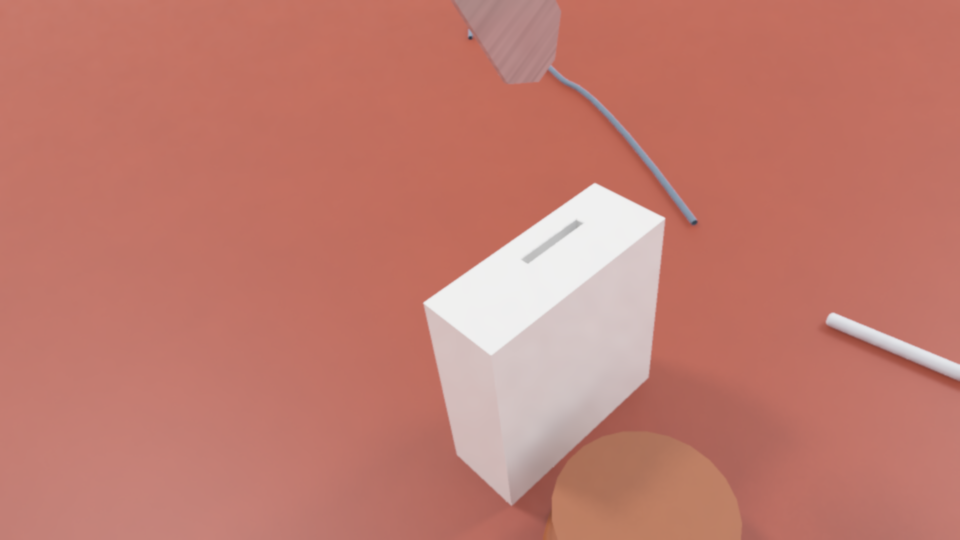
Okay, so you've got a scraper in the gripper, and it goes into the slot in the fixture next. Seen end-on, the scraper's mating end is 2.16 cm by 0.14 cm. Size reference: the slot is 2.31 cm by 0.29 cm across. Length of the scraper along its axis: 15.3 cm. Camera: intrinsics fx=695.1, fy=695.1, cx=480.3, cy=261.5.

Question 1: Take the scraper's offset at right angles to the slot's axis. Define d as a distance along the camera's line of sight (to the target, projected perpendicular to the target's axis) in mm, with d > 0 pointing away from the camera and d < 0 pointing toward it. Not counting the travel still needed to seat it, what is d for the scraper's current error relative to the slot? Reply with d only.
3

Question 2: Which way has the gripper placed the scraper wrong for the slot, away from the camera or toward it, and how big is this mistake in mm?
Away from the camera, 3 mm.

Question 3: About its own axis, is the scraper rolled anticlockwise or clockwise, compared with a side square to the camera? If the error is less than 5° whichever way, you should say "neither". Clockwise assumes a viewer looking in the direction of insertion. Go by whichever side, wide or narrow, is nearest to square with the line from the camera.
Anticlockwise

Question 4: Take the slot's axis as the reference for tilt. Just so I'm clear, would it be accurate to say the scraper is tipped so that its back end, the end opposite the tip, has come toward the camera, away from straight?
Yes

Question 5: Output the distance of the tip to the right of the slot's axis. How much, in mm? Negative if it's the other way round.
0

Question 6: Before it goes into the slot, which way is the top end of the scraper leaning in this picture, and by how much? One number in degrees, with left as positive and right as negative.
20.3°

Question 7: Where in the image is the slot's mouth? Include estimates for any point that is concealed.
(552, 240)

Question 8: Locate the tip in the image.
(545, 70)

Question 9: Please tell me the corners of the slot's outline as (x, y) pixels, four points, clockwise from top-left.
(520, 258), (576, 218), (583, 222), (527, 263)

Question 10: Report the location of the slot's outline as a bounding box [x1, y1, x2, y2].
[520, 218, 583, 263]

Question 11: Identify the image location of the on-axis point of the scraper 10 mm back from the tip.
(529, 40)

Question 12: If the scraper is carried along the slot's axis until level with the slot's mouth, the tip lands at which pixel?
(551, 234)

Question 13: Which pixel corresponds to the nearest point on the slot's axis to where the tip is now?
(546, 75)

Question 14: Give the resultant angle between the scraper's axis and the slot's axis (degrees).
26.6
